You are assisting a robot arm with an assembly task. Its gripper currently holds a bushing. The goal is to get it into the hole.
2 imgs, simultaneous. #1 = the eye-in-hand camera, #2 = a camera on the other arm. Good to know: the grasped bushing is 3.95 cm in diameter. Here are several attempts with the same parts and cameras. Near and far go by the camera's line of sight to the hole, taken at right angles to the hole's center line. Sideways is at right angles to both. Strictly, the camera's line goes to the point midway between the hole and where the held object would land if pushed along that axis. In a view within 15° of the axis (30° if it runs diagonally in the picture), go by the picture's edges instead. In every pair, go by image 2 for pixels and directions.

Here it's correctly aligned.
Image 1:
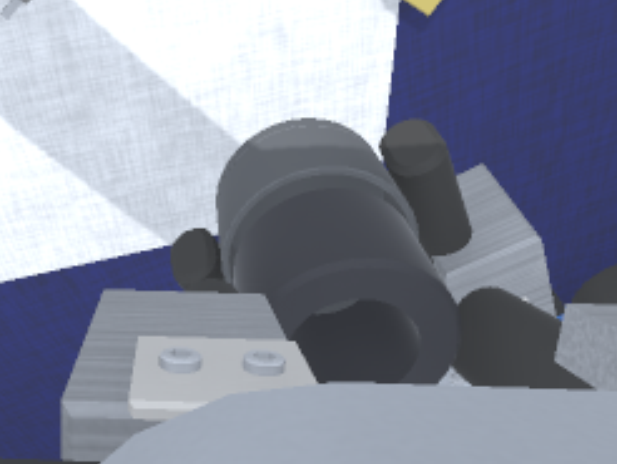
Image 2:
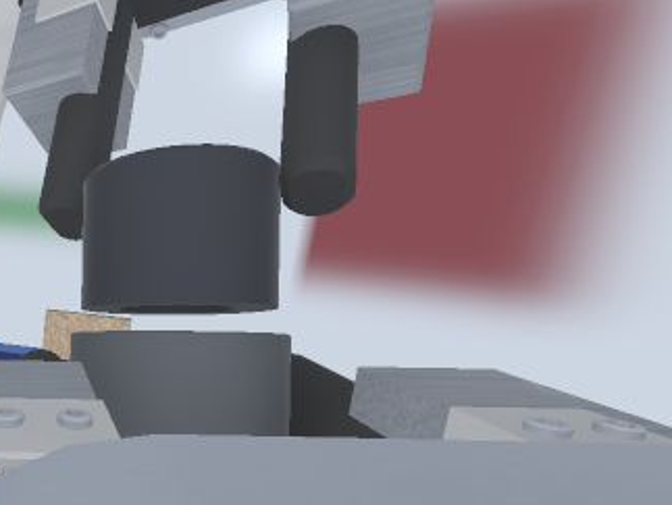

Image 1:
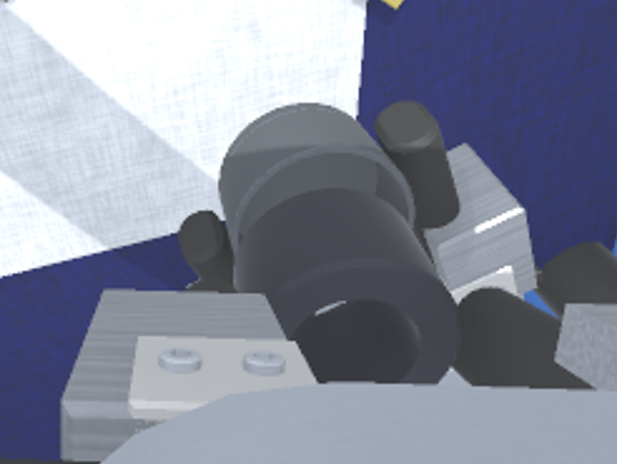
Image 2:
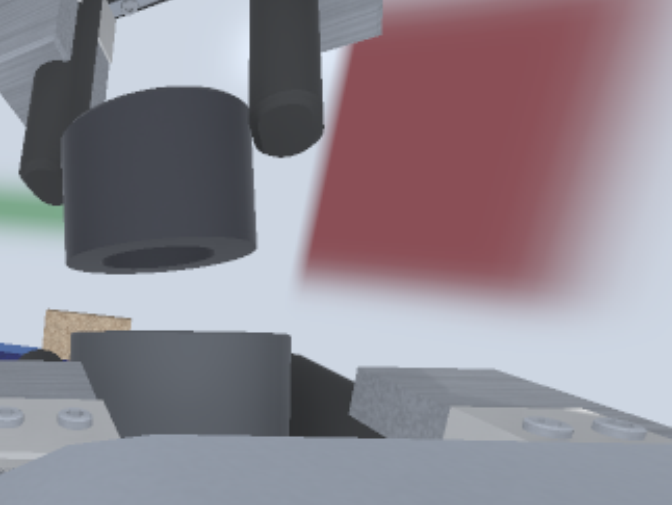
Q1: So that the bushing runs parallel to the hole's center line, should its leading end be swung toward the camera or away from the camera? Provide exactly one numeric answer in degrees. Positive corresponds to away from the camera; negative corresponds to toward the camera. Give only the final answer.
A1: 1
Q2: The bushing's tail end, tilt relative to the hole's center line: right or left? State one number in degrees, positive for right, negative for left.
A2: -3

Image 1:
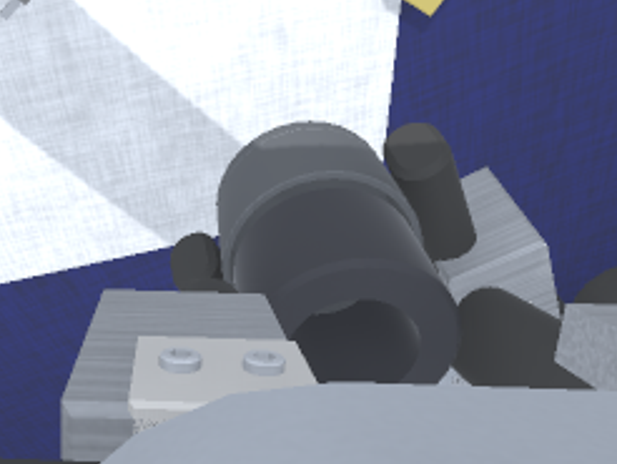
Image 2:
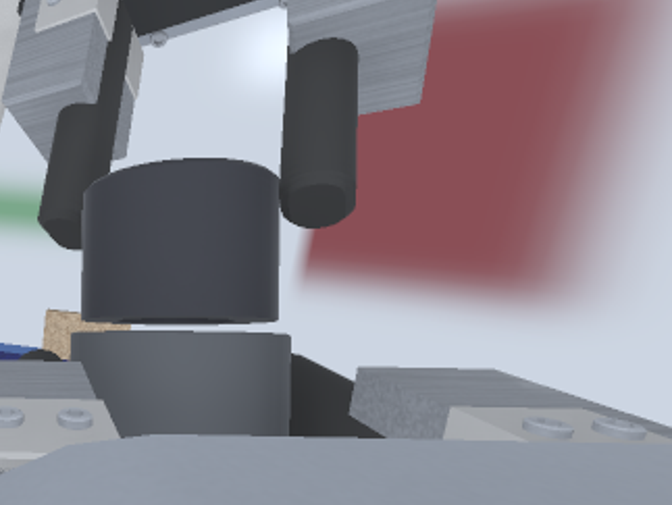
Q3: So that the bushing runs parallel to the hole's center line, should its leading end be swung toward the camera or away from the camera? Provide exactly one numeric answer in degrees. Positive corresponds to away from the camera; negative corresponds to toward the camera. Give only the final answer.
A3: 0
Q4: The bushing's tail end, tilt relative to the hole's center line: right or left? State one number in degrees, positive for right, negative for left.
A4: 0

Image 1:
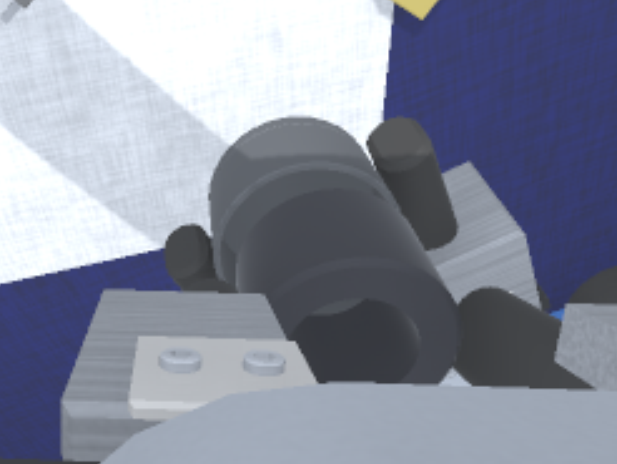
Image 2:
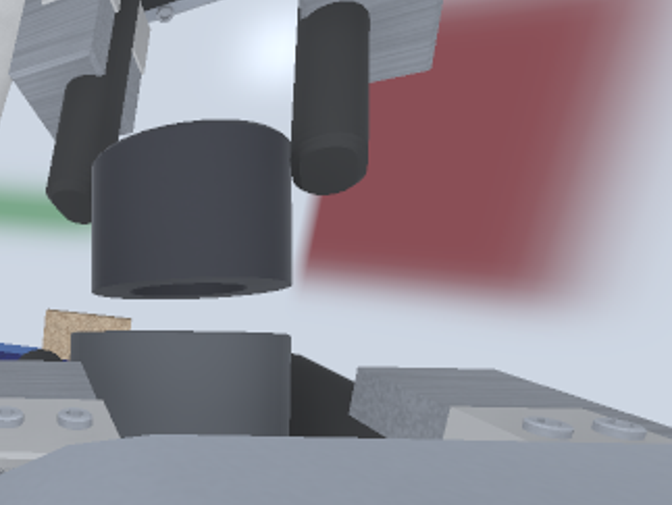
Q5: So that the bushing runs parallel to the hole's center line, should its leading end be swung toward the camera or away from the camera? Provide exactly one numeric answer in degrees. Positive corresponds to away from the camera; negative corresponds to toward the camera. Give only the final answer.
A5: 0
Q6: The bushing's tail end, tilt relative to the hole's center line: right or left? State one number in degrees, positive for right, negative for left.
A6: -1

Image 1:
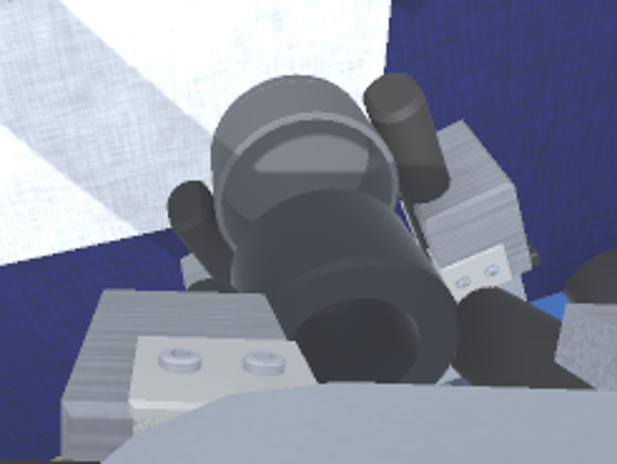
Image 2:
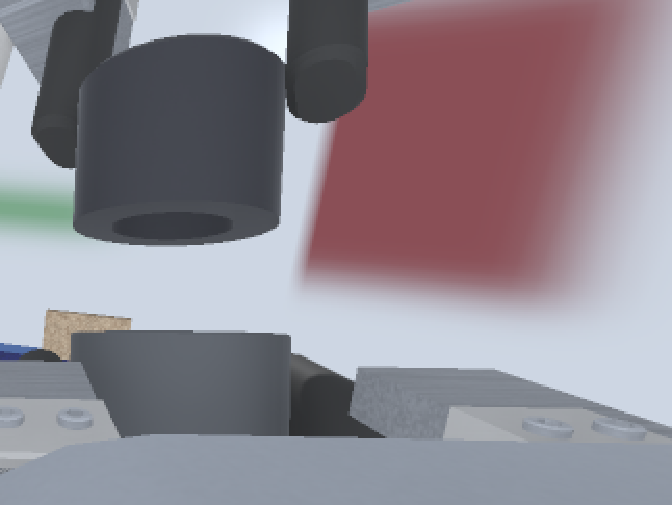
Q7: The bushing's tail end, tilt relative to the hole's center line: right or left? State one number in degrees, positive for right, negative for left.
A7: 2

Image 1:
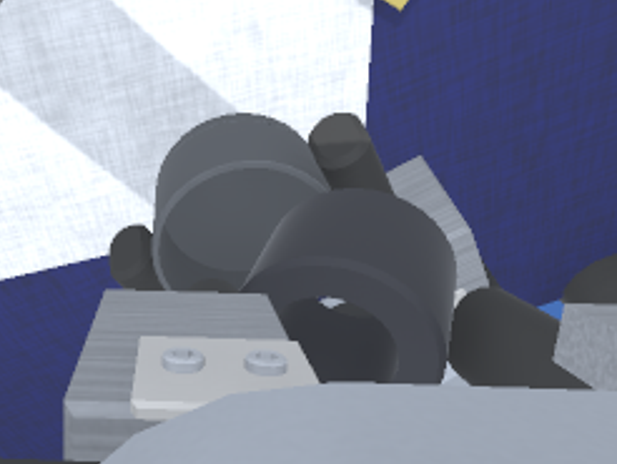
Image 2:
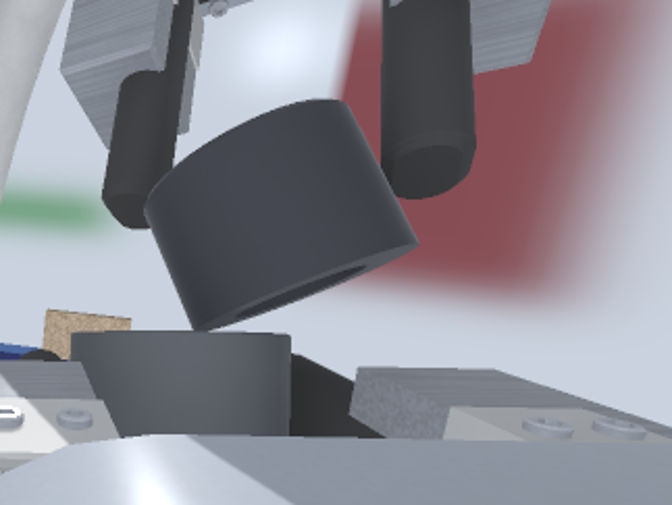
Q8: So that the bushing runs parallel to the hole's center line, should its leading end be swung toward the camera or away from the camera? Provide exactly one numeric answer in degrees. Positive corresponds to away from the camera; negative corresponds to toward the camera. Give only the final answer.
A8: 2
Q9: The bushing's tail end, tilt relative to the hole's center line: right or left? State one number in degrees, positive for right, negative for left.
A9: -22
